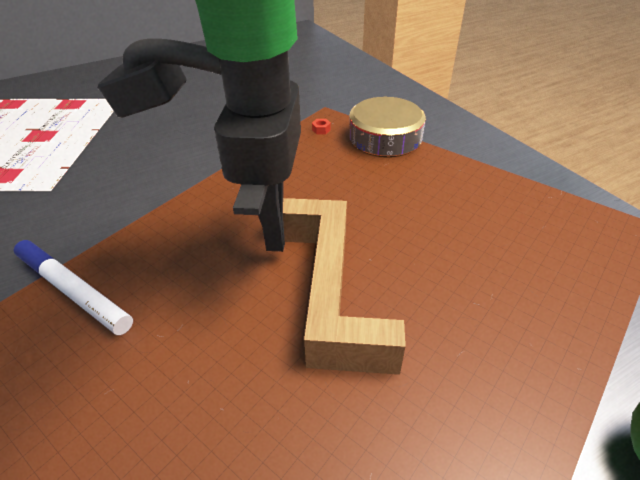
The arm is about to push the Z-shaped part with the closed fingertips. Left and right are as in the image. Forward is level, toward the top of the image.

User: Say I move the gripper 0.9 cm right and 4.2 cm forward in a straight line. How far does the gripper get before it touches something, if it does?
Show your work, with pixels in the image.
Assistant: Path of the gripper's tip: [275, 247] to [288, 214]
Height above the table: 1.4 cm to 1.4 cm
After 1.6 cm, a finger hits the Z-shaped part at [287, 213].
Answer: About 1.6 cm
